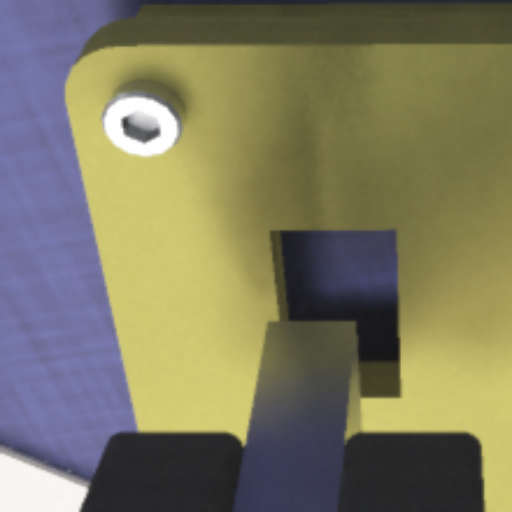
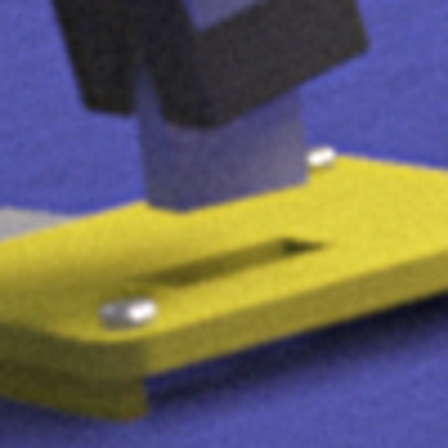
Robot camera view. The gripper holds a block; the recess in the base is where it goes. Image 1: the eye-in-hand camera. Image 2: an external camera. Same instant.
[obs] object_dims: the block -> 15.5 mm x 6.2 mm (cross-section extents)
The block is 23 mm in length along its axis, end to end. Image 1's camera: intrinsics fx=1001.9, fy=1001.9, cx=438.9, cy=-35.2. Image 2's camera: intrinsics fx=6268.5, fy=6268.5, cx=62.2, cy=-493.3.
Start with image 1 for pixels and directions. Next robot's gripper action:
It's lined up and straight, so push it straight in.

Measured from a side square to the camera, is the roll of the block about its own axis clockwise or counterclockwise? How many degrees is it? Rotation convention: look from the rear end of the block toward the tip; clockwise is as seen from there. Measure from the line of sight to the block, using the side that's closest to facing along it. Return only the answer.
Counterclockwise, 8 degrees
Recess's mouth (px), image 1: (339, 318)
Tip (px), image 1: (318, 391)
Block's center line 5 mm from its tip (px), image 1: (311, 454)
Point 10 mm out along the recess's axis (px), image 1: (328, 430)
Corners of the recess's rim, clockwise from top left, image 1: (269, 230), (396, 229), (401, 397), (287, 398)
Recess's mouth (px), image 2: (231, 262)
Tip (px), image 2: (228, 197)
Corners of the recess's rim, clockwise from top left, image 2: (126, 279), (281, 236), (336, 245), (180, 289)
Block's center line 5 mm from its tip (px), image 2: (223, 147)
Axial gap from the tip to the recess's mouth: 6.7 mm
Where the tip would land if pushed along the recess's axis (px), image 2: (238, 263)
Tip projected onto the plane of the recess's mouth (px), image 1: (326, 320)

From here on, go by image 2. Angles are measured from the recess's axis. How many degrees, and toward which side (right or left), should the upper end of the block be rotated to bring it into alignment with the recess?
2° to the left

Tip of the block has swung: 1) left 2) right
1
